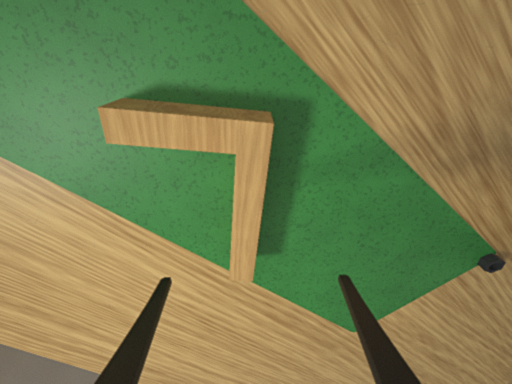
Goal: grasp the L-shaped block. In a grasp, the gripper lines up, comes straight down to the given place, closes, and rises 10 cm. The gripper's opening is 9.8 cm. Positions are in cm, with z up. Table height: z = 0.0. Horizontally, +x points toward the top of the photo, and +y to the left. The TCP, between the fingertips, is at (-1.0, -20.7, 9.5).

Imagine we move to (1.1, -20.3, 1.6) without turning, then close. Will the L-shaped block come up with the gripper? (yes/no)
yes
